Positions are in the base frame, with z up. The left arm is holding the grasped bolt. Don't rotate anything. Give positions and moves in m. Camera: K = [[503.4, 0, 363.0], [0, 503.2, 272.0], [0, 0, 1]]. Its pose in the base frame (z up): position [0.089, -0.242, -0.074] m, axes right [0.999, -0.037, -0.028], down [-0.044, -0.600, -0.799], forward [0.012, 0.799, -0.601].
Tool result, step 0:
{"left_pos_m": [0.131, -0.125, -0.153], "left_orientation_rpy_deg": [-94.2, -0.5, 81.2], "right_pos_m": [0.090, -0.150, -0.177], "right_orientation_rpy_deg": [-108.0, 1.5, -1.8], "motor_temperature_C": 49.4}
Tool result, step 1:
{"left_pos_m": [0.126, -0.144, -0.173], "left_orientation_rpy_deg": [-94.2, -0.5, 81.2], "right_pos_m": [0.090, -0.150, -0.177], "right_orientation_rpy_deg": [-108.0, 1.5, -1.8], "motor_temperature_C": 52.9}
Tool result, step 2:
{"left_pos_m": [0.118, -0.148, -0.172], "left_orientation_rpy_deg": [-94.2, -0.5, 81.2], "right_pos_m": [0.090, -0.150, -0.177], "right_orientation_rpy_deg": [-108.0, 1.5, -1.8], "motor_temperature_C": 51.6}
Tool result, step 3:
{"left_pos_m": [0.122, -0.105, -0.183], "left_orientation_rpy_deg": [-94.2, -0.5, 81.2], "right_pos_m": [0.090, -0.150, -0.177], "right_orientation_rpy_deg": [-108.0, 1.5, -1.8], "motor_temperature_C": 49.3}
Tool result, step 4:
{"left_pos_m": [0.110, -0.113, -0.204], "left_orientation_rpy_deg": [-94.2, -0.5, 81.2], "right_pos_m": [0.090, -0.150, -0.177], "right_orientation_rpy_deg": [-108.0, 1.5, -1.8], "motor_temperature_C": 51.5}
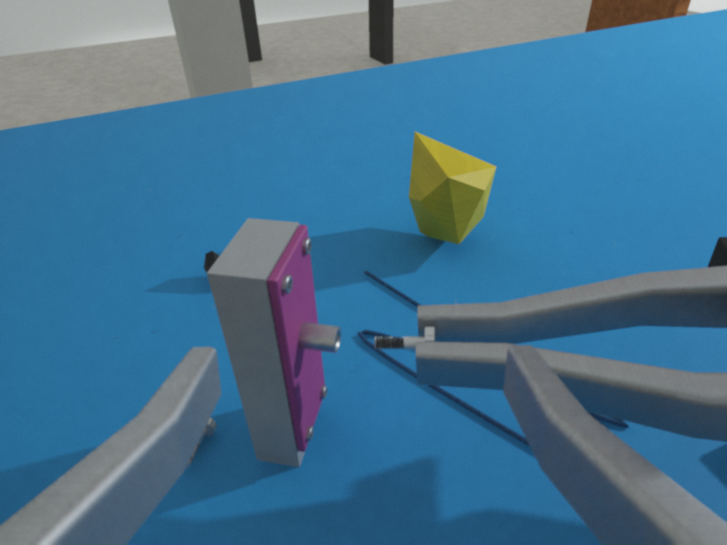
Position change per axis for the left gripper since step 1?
[-0.016, 0.031, -0.031]
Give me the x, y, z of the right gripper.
[0.090, -0.150, -0.177]
